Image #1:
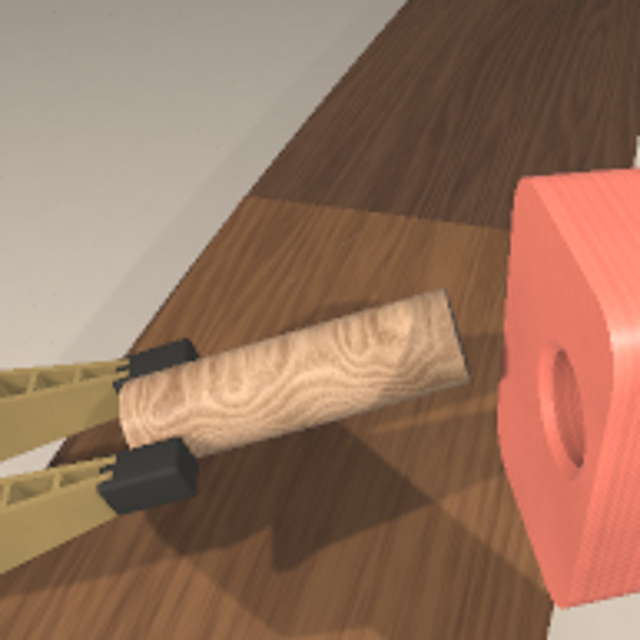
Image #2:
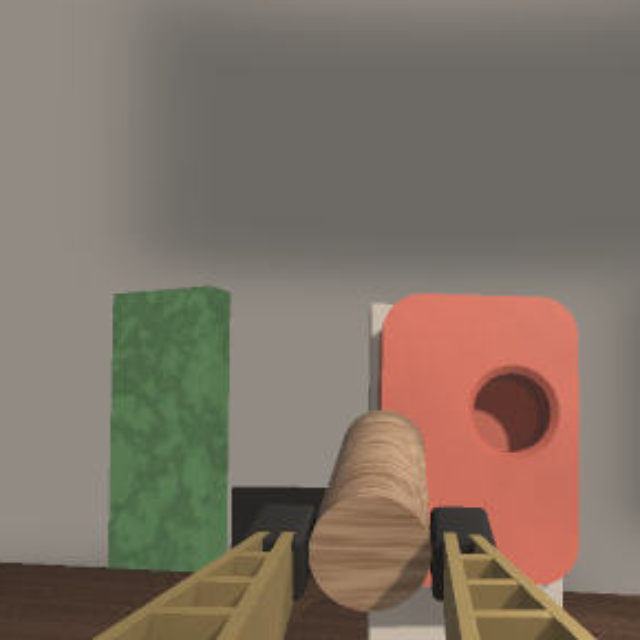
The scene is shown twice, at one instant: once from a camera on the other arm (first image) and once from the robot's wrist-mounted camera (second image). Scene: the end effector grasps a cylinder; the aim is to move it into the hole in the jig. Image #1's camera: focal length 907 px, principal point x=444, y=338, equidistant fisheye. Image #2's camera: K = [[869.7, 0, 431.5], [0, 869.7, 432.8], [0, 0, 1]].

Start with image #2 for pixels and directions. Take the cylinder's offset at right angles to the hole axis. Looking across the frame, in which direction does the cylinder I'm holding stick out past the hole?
To the left.
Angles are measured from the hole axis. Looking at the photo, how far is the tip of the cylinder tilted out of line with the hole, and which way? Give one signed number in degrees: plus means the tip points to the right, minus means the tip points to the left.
5°
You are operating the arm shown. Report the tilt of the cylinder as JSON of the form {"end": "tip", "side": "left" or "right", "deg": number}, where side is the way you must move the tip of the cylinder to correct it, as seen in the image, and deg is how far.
{"end": "tip", "side": "left", "deg": 5}
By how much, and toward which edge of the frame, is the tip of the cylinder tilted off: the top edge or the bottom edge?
15° toward the top edge
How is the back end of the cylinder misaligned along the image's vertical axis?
Tilted down
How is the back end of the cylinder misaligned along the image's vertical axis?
Tilted down
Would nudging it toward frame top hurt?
No
